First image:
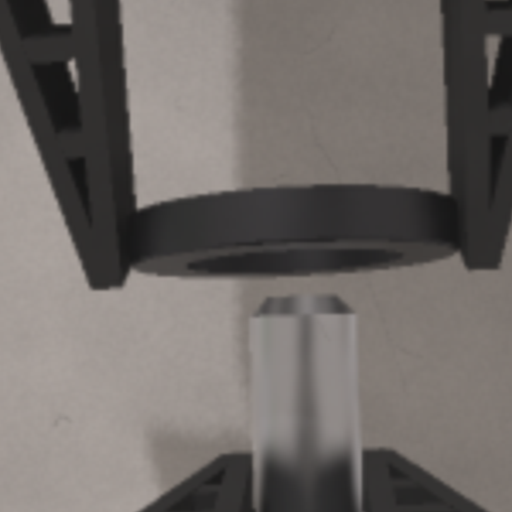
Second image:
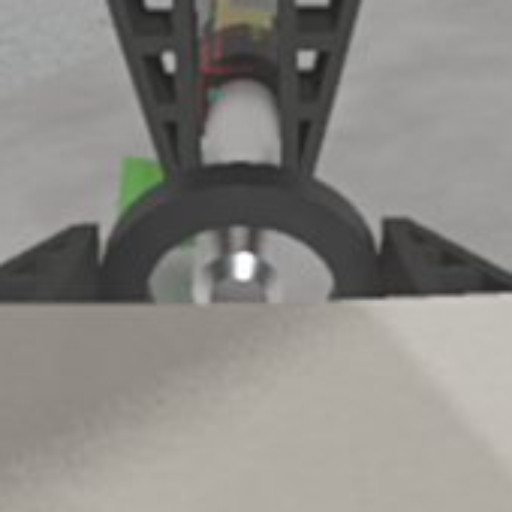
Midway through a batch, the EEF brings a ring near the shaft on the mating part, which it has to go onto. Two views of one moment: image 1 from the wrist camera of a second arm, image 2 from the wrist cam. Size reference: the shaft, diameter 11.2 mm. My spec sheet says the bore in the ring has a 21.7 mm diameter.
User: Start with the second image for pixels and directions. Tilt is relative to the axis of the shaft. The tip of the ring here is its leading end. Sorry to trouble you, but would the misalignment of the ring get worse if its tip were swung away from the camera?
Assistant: No
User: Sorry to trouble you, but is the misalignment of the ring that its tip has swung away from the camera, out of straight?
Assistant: No
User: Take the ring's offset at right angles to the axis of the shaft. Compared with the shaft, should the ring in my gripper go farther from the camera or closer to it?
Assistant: It should go farther from the camera.
